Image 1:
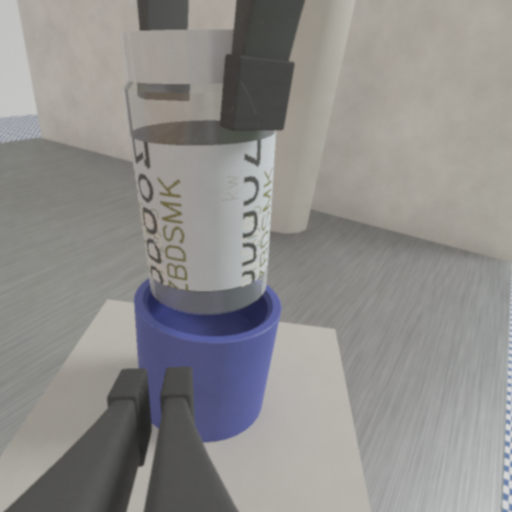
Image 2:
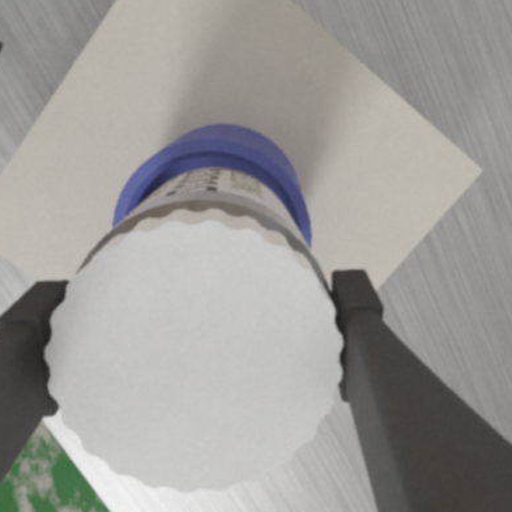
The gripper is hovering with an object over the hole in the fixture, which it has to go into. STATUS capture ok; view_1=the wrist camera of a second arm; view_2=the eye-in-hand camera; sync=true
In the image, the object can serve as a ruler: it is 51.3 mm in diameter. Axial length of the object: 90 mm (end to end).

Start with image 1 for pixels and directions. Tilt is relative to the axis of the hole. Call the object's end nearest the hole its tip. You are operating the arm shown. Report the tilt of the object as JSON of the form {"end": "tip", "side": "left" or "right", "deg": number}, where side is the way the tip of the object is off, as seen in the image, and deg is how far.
{"end": "tip", "side": "right", "deg": 5}

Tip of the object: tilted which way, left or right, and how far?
5° to the right

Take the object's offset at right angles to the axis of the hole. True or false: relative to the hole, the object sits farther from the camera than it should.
True
